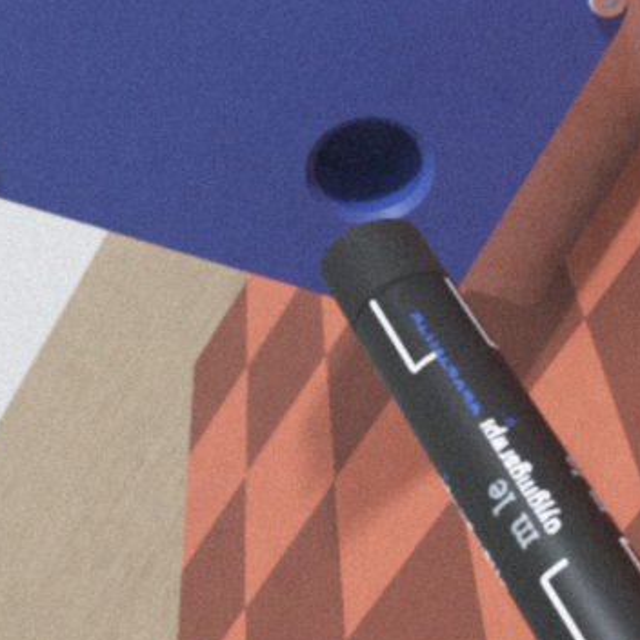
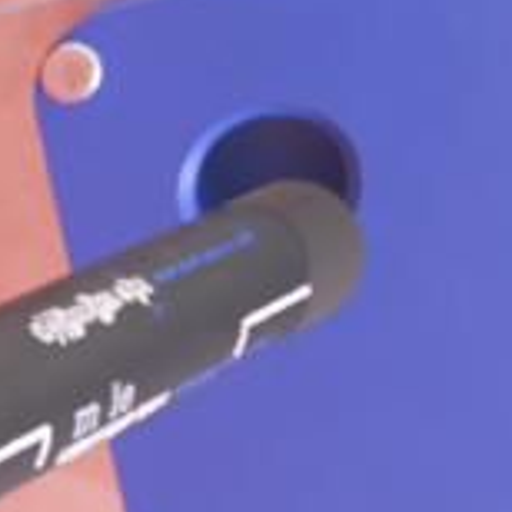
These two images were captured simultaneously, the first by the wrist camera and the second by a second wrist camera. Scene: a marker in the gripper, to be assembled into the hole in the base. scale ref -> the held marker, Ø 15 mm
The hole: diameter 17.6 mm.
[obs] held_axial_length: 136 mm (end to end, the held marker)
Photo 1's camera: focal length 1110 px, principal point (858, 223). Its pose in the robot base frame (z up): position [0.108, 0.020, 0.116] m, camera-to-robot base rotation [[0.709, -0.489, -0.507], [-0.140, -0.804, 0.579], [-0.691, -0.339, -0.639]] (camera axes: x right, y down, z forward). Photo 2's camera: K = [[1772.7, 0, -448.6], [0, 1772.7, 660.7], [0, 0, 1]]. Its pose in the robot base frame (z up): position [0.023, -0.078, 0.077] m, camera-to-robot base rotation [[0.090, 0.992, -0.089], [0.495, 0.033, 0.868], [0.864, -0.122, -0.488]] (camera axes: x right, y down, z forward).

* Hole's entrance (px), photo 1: (371, 171)
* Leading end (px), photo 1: (369, 252)
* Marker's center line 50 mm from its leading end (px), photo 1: (531, 507)
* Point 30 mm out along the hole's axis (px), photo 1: (396, 259)
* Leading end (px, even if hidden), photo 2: (295, 250)
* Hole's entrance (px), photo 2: (268, 190)
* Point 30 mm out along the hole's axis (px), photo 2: (248, 251)
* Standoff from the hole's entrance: 31.8 mm
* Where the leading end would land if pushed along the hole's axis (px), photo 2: (310, 185)
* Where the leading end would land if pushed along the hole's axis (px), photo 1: (346, 158)
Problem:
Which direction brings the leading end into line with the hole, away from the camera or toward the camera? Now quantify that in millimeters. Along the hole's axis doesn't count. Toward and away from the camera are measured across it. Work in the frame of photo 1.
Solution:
Away, 3.4 mm
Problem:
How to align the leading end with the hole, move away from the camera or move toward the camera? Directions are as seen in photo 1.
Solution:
Away
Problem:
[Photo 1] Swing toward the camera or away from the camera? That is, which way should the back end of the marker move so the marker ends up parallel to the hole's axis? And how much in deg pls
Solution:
Toward, 17°
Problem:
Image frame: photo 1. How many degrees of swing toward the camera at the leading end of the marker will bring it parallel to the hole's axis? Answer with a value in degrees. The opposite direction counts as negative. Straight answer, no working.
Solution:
-17
